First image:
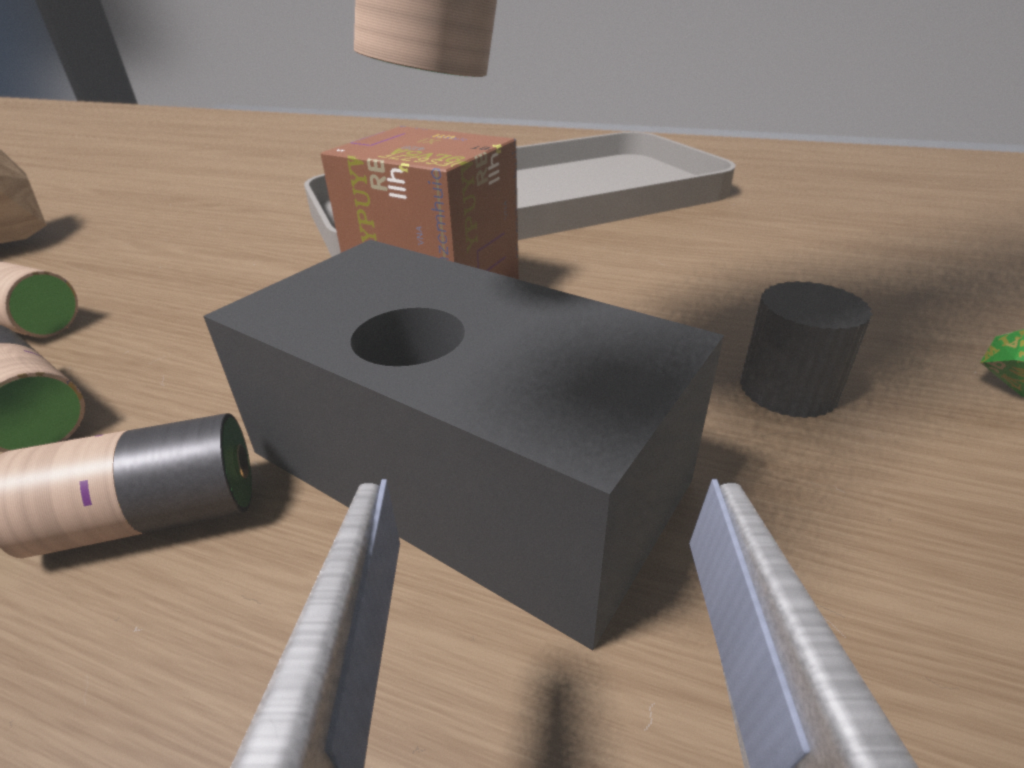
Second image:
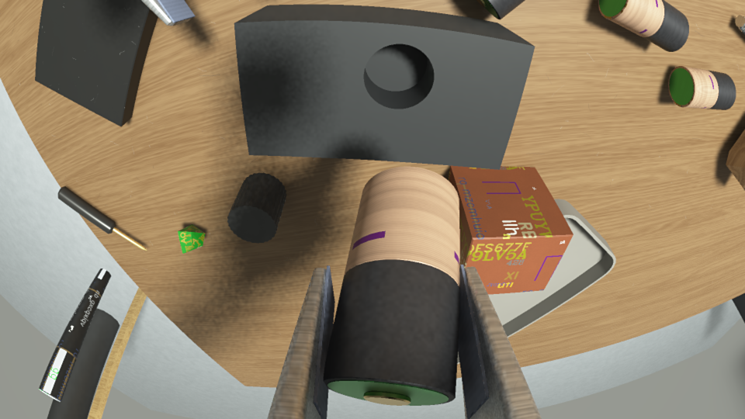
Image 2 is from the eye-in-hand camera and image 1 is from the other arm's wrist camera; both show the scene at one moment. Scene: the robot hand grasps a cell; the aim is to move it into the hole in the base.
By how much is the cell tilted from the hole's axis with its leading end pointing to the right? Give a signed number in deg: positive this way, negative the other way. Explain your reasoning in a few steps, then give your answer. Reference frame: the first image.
Leading end at (421, 64)
10 mm back along its center line: (426, 4)
If it were straight, that would be at (415, 3)
The difference has a component of 11.1 px to the right
At about 5.34 px/mm, that's 11.1 / 5.34 = 2.1 mm
Its rear end leans asin(2.1 / 10) = 12° that way, so its leading end points to the left
Final answer: -12
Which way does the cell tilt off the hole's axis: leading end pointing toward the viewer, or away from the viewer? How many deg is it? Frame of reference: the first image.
toward, 1°
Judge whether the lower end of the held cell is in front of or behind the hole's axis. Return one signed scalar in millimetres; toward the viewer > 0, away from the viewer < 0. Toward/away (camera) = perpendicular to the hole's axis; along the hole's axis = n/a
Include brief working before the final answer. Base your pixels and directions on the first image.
The first image: leading end at (421, 64), hole at (408, 334)
The second image: leading end at (410, 201), hole at (399, 77)
Let g be the gap along the axis, d the offset away from the first image's camera, and s the offset to the right in the first image
s ≈ 9.8 mm
In the first image it looks 52.4 mm out along the axis: 0.87 g + 0.5 d - 0.02 s = 52.4
In the second image it looks 32.3 mm out along the axis: 0.34 g + 0.84 d + 0.43 s = 32.3
Solving: g = 53.7 mm, d = 11.7 mm
Final answer: -11.7
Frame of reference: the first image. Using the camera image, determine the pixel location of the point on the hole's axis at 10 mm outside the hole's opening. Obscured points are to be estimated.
(402, 296)
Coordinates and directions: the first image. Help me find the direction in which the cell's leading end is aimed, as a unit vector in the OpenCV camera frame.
[-0.18, 0.83, 0.53]
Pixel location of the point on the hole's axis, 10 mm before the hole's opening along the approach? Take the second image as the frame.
(401, 86)
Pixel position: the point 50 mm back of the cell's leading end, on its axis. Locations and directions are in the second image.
(387, 395)
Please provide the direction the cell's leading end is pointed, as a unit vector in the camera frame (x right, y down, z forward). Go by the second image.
[0.14, -0.76, 0.64]
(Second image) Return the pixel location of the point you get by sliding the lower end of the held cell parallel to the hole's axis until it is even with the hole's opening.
(398, 114)
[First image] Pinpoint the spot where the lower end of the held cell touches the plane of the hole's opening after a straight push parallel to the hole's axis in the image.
(445, 306)
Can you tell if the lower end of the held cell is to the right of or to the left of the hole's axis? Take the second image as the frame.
left
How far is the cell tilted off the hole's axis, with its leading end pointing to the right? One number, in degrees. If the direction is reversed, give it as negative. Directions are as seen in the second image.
10
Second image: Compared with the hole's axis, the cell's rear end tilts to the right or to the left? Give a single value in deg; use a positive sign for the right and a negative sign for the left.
-10
